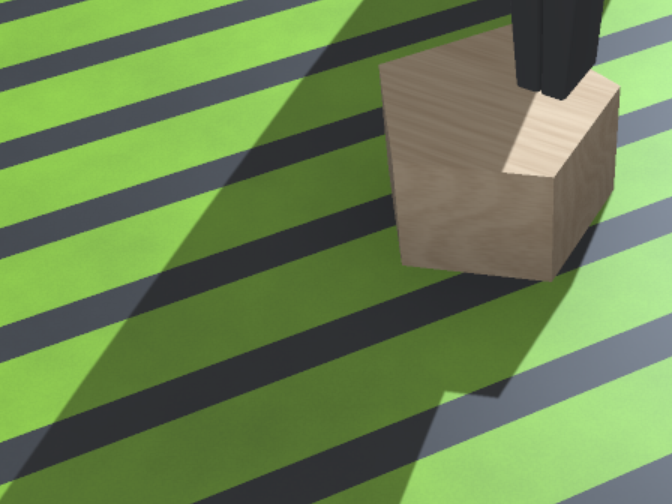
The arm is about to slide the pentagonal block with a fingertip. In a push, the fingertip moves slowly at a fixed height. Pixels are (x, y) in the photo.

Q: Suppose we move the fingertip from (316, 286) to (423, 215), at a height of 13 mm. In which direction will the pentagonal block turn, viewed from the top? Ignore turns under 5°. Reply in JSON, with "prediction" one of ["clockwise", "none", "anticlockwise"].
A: {"prediction": "none"}
